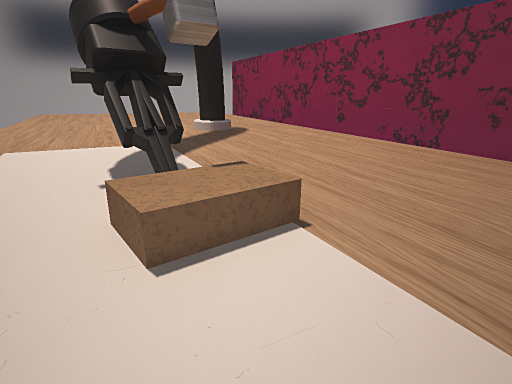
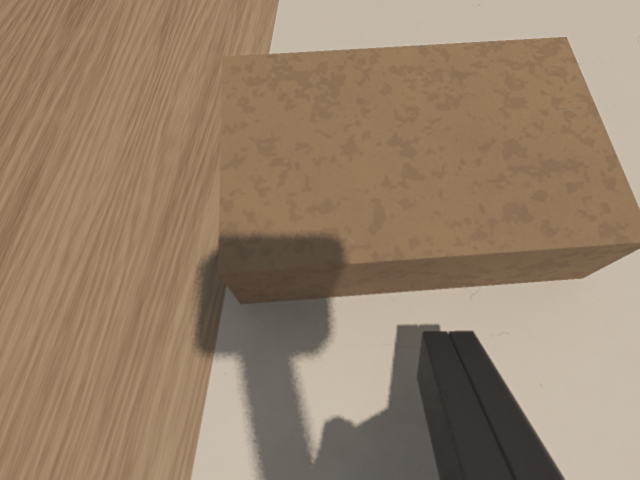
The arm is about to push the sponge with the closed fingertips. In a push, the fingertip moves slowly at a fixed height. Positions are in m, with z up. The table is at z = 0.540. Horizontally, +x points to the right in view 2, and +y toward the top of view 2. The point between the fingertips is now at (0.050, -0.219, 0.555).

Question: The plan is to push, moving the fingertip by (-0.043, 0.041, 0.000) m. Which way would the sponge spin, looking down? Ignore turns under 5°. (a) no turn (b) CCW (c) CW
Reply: c

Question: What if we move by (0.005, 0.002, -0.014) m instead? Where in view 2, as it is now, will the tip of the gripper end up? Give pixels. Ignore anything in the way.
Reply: (447, 355)

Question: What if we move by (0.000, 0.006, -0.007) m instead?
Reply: (433, 335)
